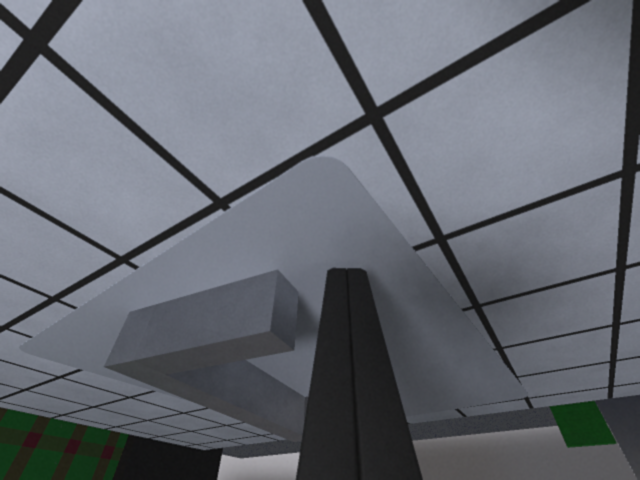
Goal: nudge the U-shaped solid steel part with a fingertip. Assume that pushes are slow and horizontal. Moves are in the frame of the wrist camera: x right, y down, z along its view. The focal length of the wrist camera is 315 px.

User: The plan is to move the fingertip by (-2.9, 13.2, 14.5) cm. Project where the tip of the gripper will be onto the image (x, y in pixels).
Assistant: (296, 413)

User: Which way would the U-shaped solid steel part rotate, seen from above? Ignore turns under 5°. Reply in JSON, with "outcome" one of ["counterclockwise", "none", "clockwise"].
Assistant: {"outcome": "clockwise"}

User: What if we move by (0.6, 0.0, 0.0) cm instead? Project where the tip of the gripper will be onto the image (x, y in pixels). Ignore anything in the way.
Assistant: (360, 272)

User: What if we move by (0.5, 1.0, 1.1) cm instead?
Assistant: (356, 293)

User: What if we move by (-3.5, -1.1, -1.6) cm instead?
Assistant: (242, 244)

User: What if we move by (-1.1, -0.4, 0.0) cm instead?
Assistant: (317, 262)

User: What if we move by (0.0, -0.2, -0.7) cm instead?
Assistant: (347, 267)
